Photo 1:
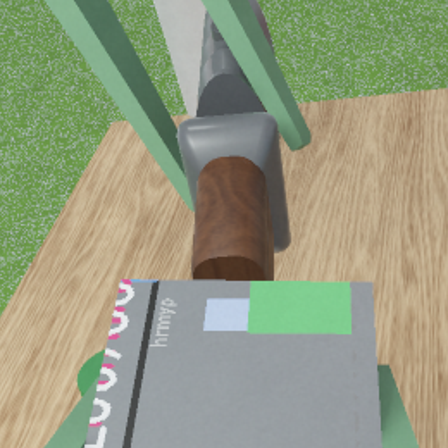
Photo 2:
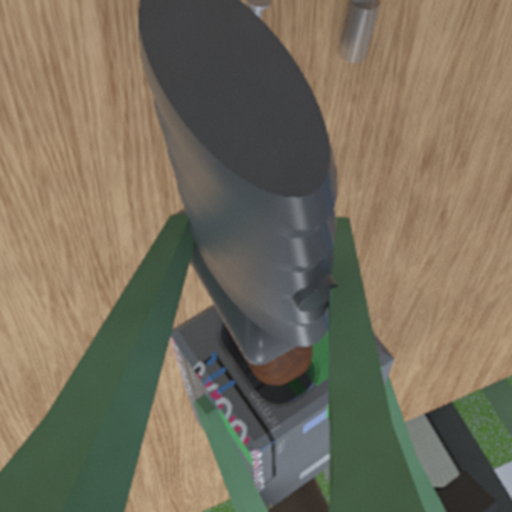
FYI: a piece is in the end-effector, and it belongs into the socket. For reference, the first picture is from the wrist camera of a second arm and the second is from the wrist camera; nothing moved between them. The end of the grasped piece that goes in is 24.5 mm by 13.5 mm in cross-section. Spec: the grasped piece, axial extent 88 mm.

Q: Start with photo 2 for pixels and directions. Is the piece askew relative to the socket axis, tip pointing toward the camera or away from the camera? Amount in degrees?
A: 1 deg away
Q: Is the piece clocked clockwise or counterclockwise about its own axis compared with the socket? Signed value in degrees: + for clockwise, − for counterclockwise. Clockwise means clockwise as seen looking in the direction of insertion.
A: 5
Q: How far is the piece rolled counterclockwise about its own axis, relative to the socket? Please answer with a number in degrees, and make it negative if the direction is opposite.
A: -5
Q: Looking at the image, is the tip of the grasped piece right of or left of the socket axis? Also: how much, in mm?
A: 0.2 mm left
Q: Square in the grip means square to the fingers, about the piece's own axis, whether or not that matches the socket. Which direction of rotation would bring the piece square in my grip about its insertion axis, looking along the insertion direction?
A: Clockwise
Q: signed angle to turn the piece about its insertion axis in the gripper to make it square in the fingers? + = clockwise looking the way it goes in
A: +32°
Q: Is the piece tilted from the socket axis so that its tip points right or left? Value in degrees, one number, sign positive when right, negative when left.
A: 2
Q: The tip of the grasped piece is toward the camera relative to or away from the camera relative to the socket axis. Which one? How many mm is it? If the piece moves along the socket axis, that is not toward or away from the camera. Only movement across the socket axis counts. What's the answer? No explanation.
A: 0.2 mm toward
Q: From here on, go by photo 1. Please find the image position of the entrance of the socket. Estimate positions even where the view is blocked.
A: [231, 347]
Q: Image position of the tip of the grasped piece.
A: [234, 304]
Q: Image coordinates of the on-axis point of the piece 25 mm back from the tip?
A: [236, 217]
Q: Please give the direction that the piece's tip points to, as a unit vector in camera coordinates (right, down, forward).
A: [0.04, 0.78, -0.62]
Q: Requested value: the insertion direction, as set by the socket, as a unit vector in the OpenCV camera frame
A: [-0.01, 0.78, -0.62]
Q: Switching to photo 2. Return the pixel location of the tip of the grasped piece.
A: [265, 333]
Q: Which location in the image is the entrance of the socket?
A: [267, 350]
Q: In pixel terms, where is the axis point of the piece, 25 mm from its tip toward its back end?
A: [259, 286]
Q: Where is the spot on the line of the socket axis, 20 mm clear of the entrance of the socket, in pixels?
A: [265, 315]
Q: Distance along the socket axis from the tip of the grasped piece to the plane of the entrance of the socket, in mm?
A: 10.7 mm
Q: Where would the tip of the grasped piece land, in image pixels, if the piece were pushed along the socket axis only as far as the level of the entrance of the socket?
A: [266, 351]
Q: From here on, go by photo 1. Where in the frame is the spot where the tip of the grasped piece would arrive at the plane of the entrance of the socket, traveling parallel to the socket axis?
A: [230, 347]
